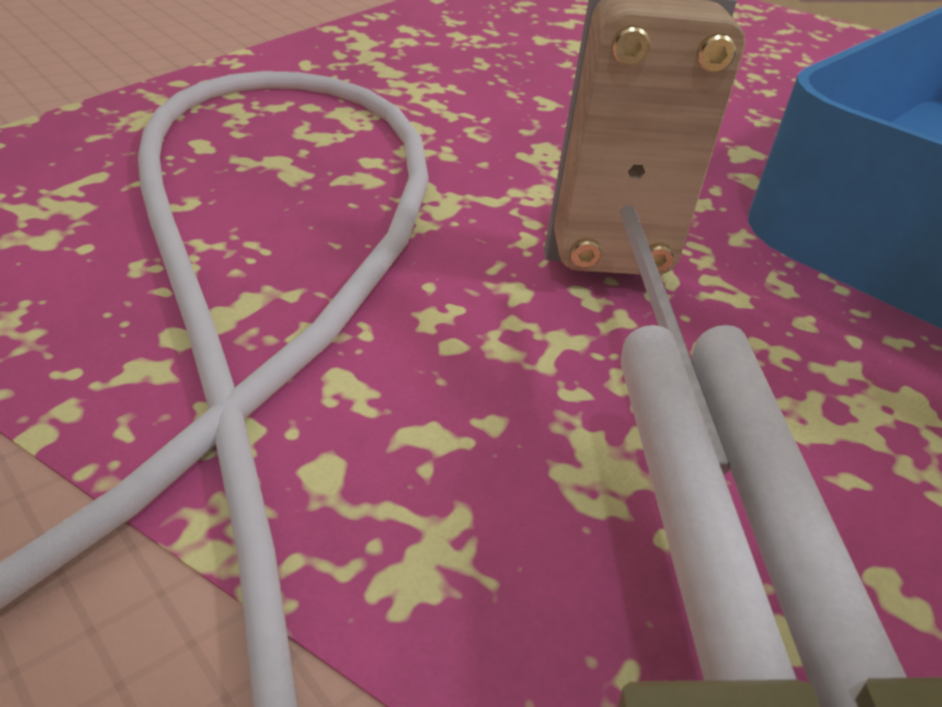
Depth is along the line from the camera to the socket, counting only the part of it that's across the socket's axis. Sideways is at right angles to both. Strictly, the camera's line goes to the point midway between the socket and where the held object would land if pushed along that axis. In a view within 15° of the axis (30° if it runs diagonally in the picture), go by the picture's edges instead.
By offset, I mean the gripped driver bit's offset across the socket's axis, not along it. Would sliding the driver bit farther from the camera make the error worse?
Yes

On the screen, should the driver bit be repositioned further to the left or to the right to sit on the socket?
It should be repositioned further to the right.

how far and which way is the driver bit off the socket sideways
4 mm left

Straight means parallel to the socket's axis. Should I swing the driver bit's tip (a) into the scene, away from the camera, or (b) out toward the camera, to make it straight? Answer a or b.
a
